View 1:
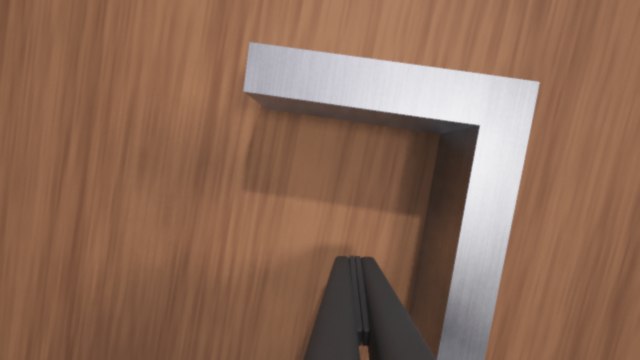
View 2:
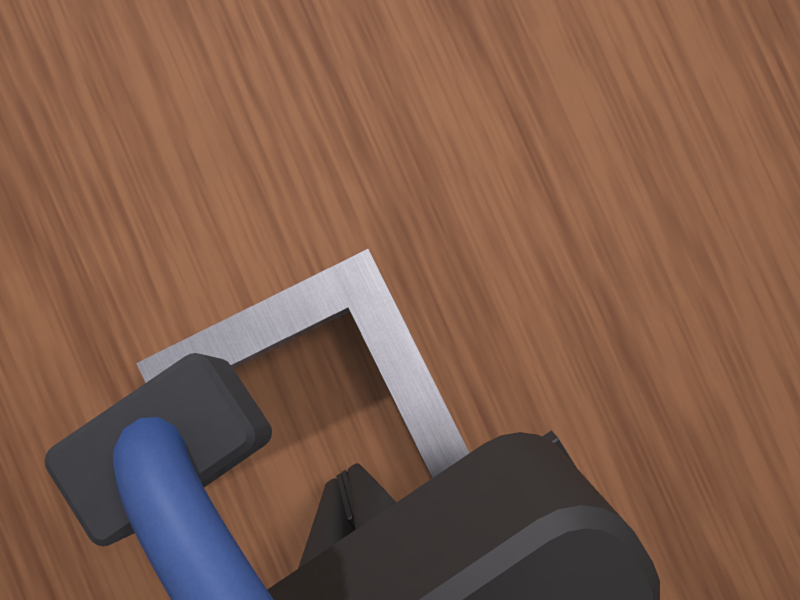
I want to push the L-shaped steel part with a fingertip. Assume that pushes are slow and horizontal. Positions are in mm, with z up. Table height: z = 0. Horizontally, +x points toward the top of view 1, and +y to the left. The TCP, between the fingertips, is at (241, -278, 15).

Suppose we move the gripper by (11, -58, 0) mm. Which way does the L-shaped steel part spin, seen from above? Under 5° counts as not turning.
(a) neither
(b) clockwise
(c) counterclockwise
c

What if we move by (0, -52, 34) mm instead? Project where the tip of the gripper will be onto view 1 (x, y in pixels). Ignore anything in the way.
(573, 312)

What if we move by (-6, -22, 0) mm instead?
(412, 278)

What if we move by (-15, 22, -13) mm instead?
(299, 285)

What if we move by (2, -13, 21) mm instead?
(404, 279)
